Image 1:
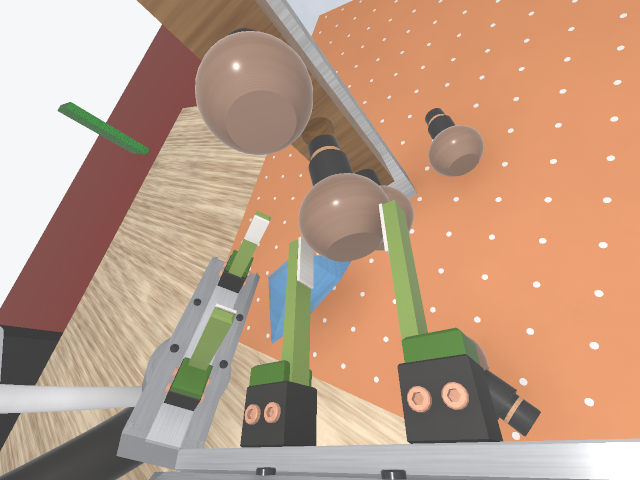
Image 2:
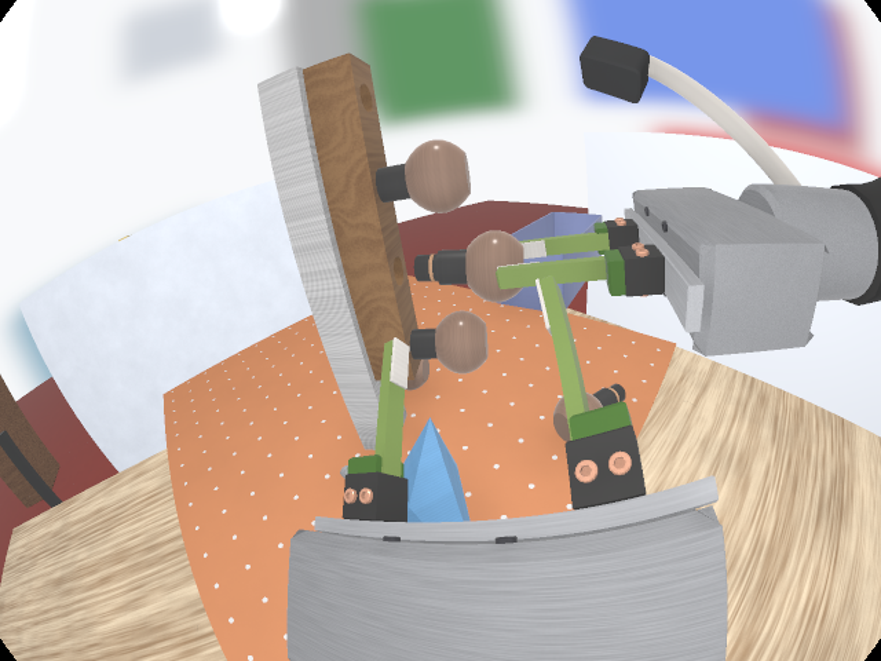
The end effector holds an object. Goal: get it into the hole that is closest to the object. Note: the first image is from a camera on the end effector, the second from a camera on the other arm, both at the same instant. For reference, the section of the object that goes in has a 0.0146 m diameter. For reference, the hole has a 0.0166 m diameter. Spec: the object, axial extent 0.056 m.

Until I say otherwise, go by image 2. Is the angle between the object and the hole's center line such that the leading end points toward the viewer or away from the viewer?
away
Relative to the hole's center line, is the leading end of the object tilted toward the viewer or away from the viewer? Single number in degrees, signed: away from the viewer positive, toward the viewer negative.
+3
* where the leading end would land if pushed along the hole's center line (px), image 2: (398, 270)
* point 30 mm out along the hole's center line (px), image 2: (452, 265)
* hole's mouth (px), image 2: (398, 270)
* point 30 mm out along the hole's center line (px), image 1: (333, 174)
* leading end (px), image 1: (322, 146)
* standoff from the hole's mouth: 11.0 mm
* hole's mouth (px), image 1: (317, 132)
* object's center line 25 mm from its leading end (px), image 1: (335, 186)
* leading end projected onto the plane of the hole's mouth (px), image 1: (317, 132)
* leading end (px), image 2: (417, 268)
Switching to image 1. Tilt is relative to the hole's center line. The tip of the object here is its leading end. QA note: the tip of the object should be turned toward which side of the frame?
Left
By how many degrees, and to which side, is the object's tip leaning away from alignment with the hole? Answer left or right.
3 degrees, right
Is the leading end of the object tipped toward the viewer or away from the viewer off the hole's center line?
toward
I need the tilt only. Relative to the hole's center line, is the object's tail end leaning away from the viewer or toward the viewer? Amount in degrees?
away, 3°
